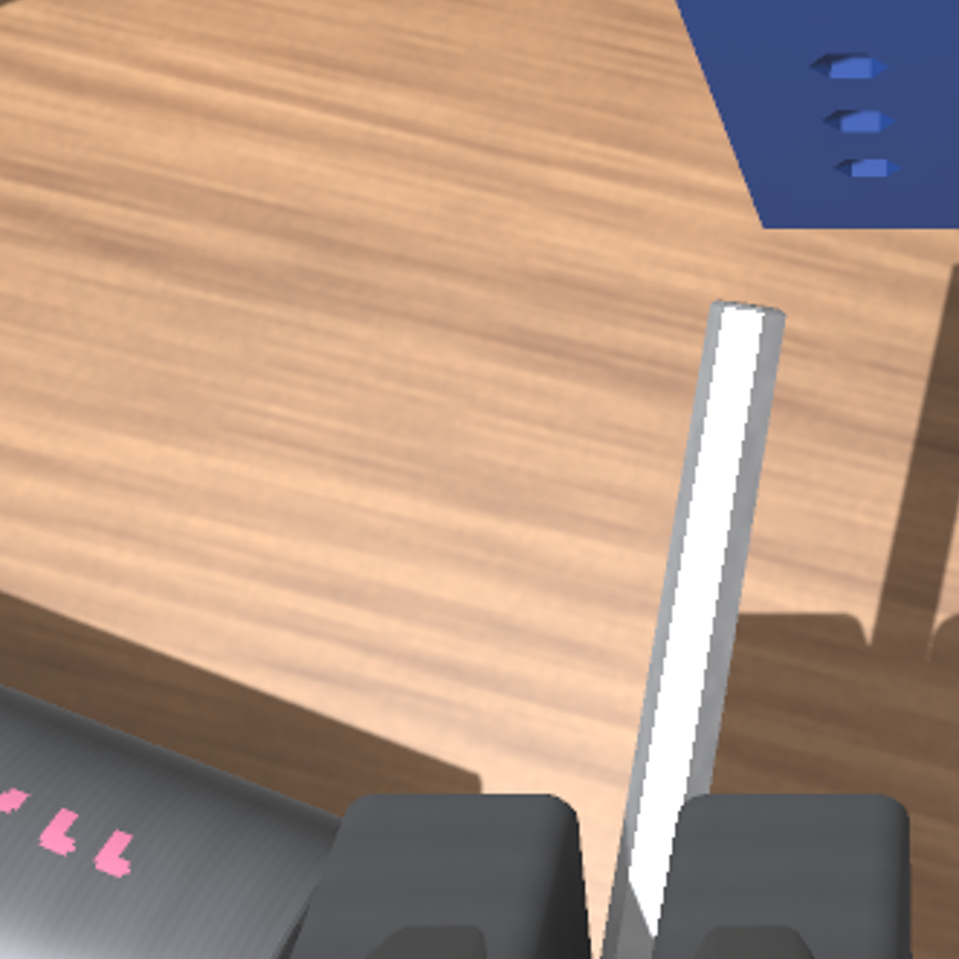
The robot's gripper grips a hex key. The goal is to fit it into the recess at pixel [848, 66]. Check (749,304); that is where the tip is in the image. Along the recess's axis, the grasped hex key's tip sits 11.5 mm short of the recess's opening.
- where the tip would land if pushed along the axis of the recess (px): (761,59)
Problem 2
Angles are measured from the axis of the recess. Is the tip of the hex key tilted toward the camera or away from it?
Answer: toward
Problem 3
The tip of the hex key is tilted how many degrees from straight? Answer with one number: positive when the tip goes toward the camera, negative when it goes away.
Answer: +15°
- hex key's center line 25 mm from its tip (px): (649,906)
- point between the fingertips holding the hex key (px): (639,926)
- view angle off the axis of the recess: 70°
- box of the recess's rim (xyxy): [809, 54, 887, 78]
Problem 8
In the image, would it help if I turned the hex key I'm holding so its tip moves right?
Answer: No
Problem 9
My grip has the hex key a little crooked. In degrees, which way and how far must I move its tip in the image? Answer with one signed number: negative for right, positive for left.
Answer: 7°
